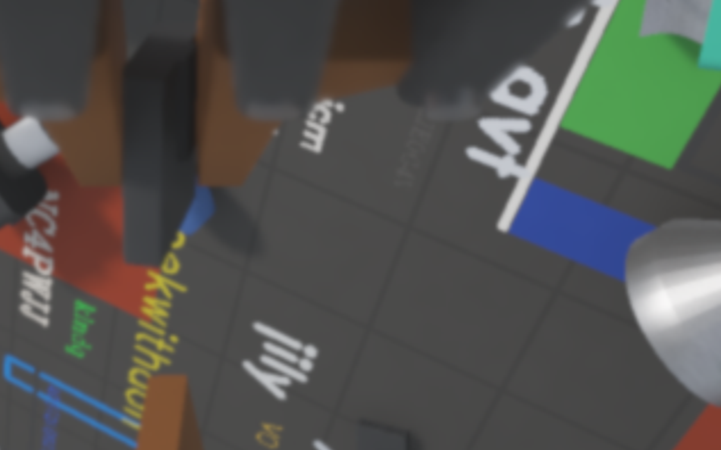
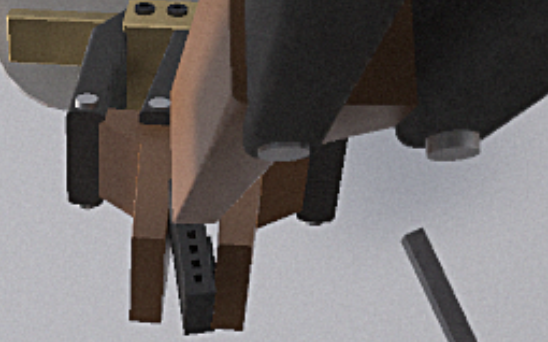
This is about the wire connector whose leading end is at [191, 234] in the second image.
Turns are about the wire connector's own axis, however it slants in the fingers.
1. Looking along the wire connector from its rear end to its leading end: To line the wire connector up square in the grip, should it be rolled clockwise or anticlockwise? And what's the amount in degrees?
13.0° anticlockwise

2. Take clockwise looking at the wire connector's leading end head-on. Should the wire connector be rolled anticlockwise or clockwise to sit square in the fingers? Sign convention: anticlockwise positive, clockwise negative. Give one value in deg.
-13.0

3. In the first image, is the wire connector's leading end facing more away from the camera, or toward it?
away
